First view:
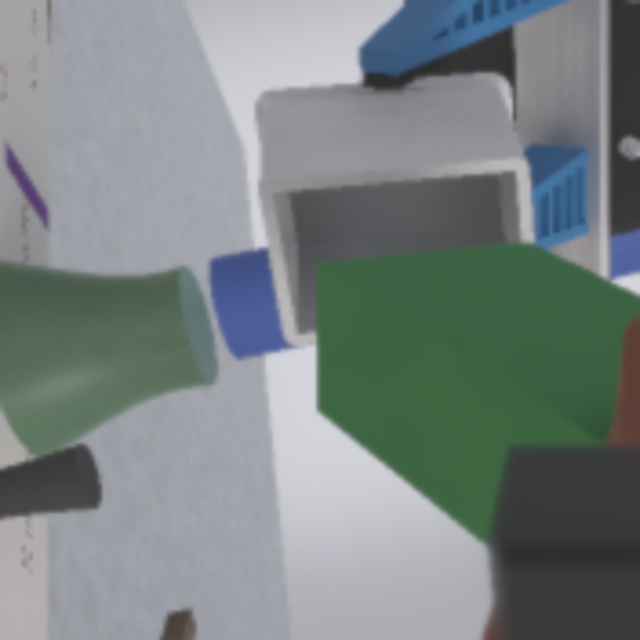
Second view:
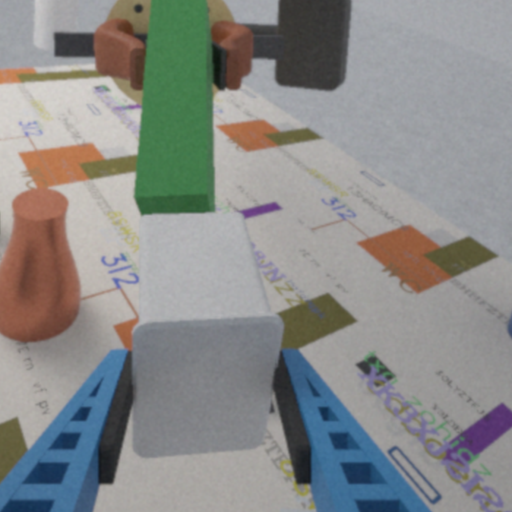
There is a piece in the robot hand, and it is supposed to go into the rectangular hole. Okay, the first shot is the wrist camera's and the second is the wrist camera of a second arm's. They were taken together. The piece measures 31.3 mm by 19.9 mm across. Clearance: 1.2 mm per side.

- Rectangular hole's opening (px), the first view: (405, 253)
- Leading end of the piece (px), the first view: (425, 323)
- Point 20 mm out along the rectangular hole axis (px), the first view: (414, 317)
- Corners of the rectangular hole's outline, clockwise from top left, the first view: (271, 192), (516, 170), (526, 309), (297, 334)
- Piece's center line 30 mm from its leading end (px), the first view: (549, 399)
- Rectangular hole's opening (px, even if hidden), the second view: (189, 271)
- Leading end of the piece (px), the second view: (177, 222)
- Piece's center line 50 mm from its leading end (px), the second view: (181, 90)
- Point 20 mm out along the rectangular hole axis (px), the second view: (183, 222)
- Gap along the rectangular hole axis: 19 mm
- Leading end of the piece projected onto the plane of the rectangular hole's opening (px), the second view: (183, 268)
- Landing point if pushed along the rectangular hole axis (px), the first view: (416, 263)
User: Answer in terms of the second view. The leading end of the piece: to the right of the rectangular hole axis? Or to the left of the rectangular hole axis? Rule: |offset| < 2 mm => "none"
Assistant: none
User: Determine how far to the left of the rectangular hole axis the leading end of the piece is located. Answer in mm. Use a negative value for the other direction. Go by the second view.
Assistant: 2
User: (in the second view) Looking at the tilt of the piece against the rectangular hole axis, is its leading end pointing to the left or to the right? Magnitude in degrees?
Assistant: Left, 8°
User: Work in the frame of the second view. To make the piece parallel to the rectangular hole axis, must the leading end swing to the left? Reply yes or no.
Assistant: No
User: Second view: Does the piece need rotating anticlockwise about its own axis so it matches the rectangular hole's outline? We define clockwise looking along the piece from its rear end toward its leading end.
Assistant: Yes
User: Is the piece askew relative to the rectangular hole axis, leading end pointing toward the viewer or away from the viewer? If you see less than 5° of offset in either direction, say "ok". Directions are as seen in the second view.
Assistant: Away
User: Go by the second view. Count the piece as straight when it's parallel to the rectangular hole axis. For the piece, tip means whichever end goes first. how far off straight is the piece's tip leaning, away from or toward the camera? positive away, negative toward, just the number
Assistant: +25°
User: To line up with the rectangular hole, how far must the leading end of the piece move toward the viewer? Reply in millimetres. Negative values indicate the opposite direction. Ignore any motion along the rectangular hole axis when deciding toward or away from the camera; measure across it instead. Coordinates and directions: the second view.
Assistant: -2
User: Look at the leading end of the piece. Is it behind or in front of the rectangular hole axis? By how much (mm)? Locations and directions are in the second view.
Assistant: In front, 2 mm
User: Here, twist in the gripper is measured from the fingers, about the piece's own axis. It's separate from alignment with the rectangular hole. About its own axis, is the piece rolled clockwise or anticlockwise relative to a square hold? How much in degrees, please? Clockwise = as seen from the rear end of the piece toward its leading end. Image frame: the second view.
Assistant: Clockwise, 11°
